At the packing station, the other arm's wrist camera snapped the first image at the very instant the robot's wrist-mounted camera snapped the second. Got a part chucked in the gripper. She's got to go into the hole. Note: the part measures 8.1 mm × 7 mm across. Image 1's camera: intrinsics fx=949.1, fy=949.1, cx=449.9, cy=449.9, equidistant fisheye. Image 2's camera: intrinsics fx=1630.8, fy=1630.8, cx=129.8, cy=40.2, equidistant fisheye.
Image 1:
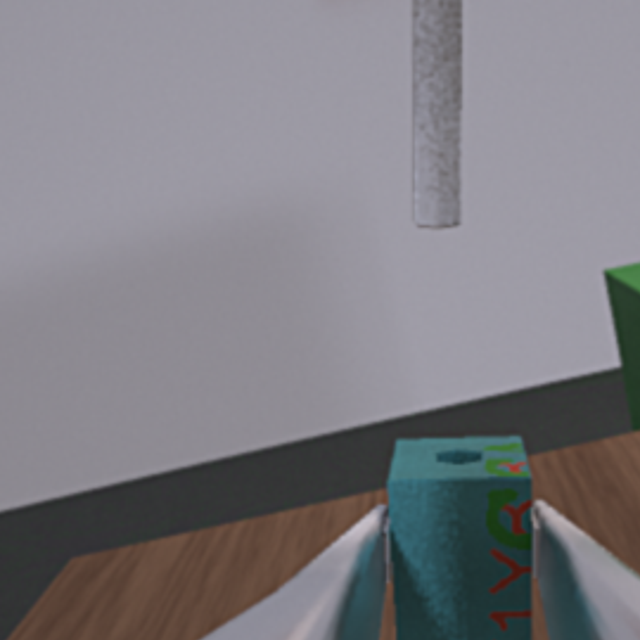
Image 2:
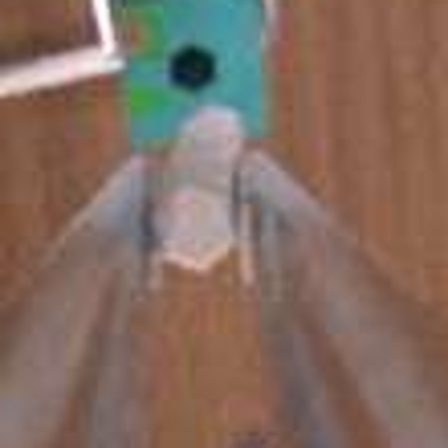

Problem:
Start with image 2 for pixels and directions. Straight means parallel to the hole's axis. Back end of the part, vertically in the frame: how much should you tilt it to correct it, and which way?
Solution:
9.9°, down
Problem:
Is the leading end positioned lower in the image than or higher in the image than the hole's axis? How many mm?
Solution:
0 mm
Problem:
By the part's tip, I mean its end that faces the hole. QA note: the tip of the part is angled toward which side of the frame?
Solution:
Right
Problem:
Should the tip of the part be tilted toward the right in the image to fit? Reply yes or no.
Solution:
no
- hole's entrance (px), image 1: (459, 456)
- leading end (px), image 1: (437, 224)
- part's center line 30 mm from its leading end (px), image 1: (436, 28)
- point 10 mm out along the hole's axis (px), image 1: (457, 396)
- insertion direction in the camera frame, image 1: [0.03, 0.96, 0.28]
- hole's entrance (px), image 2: (193, 69)
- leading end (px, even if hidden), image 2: (214, 133)
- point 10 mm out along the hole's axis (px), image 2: (193, 85)
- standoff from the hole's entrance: 37 mm
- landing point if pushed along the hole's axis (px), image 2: (208, 68)
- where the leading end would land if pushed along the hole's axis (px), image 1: (444, 456)
